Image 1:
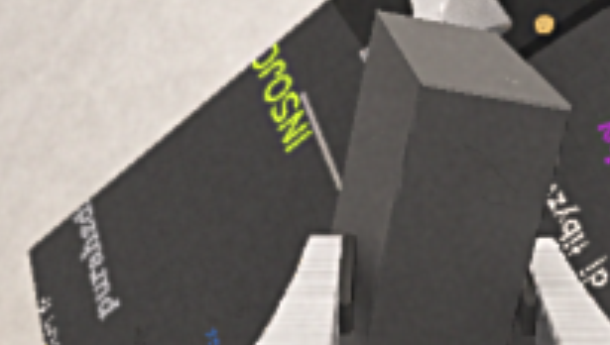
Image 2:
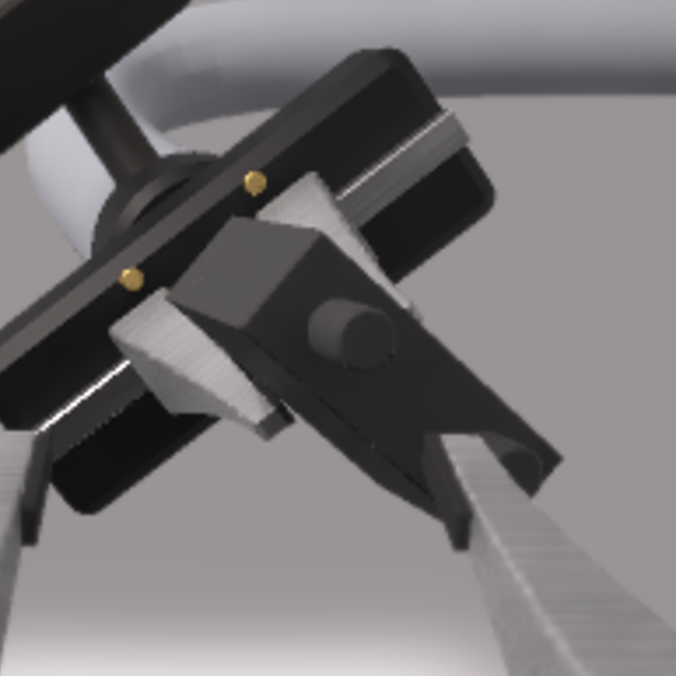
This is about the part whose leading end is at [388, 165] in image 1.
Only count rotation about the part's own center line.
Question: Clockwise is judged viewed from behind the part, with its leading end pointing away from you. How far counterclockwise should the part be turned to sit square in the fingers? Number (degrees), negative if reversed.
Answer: +11
